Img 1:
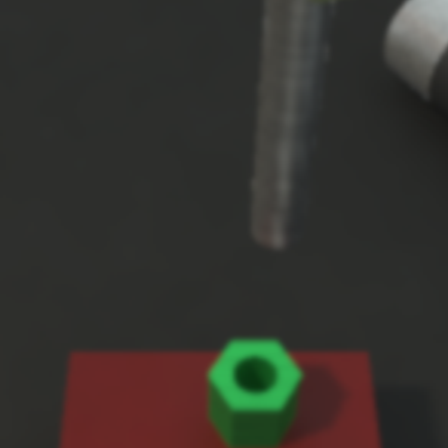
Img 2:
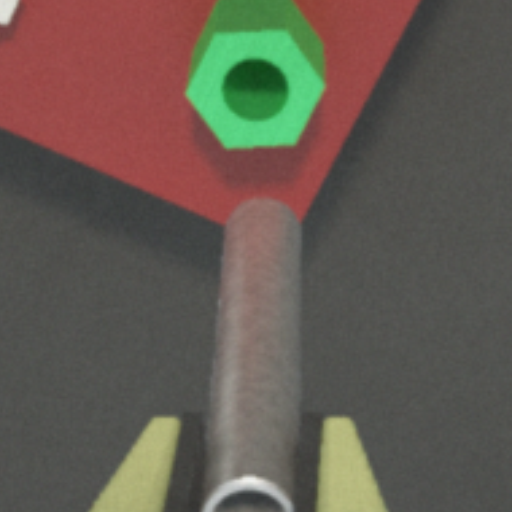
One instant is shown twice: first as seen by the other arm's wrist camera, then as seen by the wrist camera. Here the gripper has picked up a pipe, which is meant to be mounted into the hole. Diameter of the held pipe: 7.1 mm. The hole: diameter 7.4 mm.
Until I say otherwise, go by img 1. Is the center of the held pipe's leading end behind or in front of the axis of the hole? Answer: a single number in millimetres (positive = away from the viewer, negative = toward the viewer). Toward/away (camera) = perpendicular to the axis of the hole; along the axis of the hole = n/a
2.5
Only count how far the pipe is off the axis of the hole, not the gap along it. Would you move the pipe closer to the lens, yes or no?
Yes
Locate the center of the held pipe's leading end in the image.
[277, 229]
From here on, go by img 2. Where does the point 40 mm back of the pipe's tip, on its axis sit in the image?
[252, 461]
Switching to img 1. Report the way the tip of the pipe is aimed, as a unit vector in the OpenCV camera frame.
[-0.07, 0.55, 0.83]
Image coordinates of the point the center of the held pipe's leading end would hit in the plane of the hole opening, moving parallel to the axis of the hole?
[264, 362]
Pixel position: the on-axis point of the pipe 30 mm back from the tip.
[296, 37]
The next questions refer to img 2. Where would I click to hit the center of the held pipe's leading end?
[263, 232]
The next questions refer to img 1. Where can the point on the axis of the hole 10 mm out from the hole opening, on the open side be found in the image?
[258, 336]
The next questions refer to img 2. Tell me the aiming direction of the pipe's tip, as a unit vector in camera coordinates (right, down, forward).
[-0.06, -0.50, 0.86]
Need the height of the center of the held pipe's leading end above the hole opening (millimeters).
30.6 mm
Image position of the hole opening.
[255, 90]
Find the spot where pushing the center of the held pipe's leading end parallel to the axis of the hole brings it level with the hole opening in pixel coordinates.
[268, 111]
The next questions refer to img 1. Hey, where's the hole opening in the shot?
[255, 374]
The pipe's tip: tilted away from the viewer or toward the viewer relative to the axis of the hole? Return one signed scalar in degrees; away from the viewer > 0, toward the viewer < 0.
0.0
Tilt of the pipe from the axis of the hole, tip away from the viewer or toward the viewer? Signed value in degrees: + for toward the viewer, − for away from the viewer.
0.0
